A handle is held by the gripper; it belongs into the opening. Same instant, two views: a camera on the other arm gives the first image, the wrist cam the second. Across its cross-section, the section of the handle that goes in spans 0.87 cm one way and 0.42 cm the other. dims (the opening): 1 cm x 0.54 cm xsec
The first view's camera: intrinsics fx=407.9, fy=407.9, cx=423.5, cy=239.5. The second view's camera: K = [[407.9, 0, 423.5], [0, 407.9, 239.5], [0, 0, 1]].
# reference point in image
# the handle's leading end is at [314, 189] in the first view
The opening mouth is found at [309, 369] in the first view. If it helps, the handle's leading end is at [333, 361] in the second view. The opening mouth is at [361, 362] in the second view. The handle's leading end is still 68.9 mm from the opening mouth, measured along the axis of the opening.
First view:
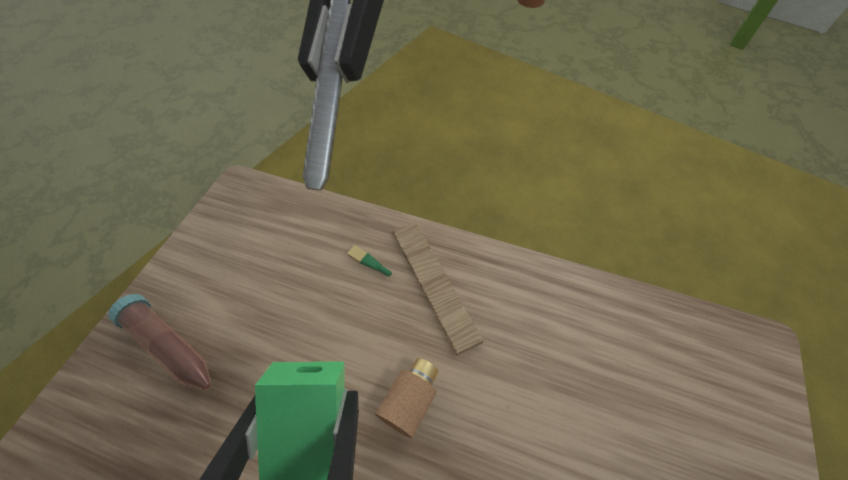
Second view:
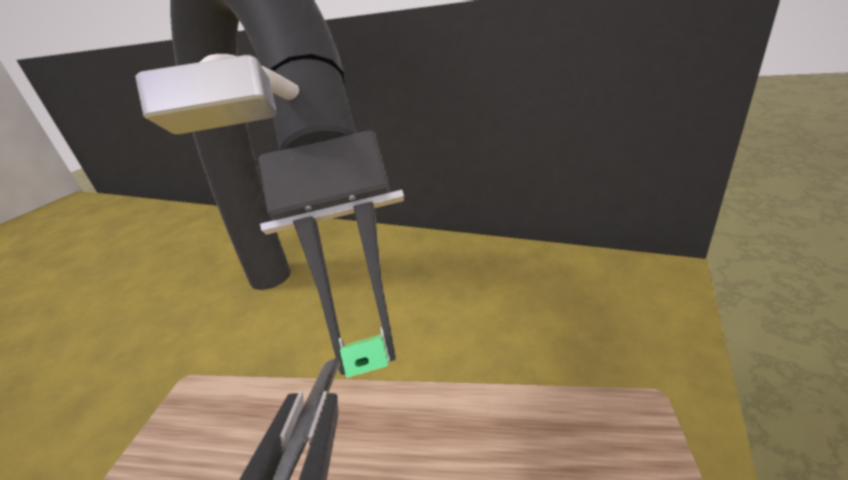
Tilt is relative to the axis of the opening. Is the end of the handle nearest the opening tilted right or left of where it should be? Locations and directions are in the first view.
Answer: left
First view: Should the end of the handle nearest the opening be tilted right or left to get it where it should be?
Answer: right
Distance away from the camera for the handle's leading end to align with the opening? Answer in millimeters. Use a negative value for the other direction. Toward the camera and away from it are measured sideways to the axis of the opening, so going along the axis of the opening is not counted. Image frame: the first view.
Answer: +12
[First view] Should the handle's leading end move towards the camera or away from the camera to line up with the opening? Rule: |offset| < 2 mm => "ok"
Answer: Away
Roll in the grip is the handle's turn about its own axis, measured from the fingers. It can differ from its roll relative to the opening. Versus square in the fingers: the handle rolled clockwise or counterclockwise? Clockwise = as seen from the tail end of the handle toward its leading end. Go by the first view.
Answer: Counterclockwise
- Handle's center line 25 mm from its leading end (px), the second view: [322, 385]
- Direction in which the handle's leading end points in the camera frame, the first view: [-0.10, 0.98, -0.15]
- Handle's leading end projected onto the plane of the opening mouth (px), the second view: [349, 347]
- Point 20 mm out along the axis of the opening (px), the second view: [359, 366]
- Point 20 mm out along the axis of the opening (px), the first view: [308, 319]
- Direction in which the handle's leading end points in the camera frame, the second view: [-0.04, -0.13, 0.99]
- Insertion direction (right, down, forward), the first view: [-0.01, 0.99, 0.13]
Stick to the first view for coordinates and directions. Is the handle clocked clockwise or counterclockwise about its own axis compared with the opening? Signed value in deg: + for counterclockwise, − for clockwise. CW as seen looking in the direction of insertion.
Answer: +5
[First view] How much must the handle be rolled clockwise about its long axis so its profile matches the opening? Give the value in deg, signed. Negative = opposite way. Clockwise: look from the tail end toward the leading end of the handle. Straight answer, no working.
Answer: +5
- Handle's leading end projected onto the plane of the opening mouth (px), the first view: [318, 383]
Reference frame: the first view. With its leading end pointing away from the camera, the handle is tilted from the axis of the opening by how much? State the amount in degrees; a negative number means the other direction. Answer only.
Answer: -14
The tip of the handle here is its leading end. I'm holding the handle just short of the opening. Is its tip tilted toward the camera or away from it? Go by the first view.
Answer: Toward the camera.
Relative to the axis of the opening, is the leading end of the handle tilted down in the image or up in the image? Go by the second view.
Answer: Up
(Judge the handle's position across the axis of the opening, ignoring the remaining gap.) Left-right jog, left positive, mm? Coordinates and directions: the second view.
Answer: -9 mm
